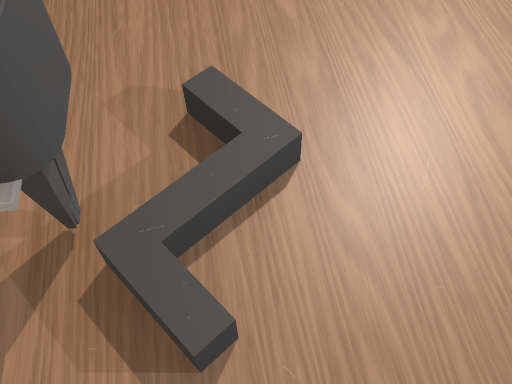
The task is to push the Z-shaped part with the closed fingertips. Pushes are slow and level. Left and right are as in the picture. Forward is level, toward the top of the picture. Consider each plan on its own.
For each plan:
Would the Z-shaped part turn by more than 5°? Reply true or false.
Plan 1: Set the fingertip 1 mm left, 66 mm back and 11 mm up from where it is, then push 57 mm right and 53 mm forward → false
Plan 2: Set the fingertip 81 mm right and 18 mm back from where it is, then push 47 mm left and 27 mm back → true
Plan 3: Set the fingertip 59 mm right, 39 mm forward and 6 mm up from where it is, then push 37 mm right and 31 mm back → true
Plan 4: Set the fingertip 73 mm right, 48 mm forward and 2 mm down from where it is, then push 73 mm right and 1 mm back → true
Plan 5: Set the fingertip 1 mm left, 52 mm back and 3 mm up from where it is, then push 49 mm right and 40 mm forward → false
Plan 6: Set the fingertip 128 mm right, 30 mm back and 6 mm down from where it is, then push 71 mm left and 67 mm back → true
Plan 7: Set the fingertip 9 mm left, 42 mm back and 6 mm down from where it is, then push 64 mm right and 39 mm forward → false
